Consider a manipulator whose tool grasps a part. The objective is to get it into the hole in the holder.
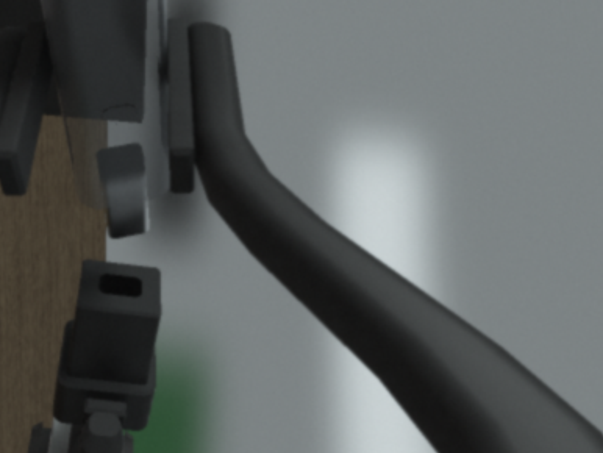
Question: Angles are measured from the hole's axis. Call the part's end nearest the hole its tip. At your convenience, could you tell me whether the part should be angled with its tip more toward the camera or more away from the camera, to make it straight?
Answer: Toward
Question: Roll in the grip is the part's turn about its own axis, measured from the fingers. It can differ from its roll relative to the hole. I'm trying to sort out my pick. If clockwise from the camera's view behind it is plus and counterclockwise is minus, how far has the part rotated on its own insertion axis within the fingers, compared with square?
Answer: -12.2°
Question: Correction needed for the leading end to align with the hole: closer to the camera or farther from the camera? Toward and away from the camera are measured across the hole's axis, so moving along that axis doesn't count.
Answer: closer
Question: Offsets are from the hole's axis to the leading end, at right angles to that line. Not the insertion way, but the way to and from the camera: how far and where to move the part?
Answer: 1.1 mm closer to the camera
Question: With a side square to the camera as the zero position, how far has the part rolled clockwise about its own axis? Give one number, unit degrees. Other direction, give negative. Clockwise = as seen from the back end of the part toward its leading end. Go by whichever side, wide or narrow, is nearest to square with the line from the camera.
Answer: -4.3
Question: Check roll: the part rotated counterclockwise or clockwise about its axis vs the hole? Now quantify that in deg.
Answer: counterclockwise, 12.2°
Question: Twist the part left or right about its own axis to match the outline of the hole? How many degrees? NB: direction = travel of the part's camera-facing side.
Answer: left, 12.2°
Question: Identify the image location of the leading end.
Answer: (127, 226)
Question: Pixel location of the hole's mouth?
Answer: (120, 285)
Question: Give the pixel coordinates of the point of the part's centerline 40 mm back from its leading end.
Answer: (106, 28)
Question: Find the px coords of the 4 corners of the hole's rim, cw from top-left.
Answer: (99, 272), (142, 277), (142, 298), (97, 293)
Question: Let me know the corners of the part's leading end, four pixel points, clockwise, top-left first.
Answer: (105, 220), (145, 211), (150, 232), (108, 241)
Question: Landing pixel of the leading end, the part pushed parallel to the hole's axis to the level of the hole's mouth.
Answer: (118, 279)
